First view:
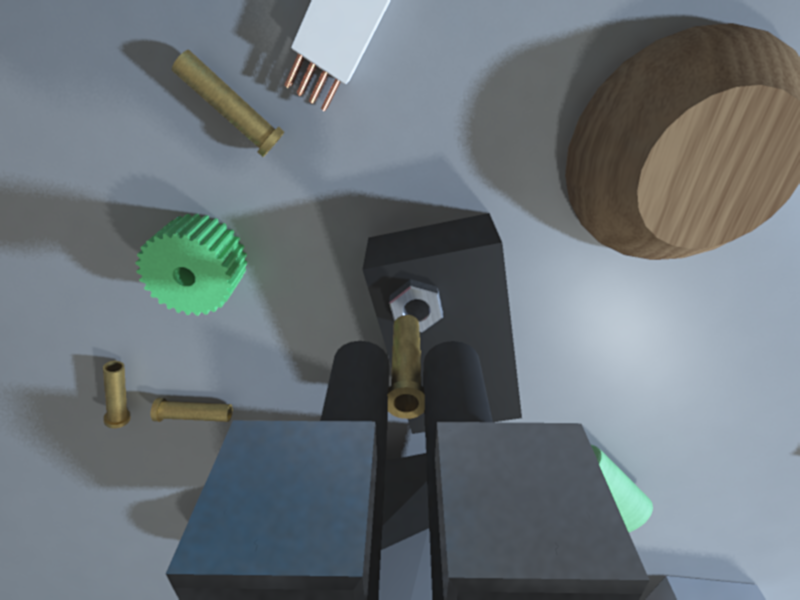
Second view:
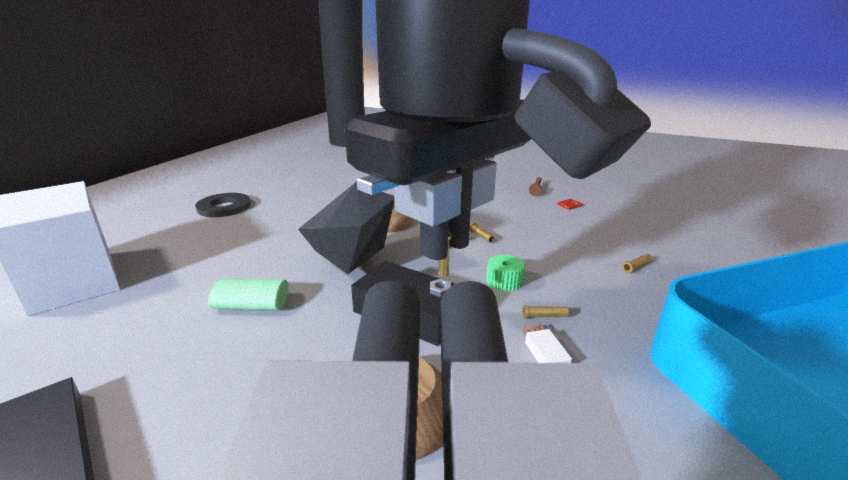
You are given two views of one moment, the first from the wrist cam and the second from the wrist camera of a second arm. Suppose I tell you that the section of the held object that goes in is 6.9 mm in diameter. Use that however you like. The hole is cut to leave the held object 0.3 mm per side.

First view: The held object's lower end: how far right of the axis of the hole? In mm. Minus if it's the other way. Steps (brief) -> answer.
Tip at [406, 325], hole at [416, 310]
Gap along the axis ≈ 7.0 mm
Pushed straight in, it lands at [406, 311]
Its miss has a component of 10.0 px left
Scale that way ≈ 3.53 px/mm
Offset = 10.0 / 3.53 = 2.8 mm
So: -2.8
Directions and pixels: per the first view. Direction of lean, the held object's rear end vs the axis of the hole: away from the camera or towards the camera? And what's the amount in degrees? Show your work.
If it were straight, the held object would be seen about 35° from end-on
It's seen about 35° from end-on
Its rear end leans 35 - 35 = 0°
So: 0°
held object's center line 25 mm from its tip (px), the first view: [406, 390]
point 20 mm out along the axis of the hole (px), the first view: [417, 355]
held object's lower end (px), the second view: [443, 274]
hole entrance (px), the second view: [440, 284]
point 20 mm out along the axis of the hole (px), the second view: [441, 258]
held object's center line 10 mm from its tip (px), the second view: [443, 260]
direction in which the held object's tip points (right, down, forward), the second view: [-0.01, 0.89, 0.46]
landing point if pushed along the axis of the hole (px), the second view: [443, 283]
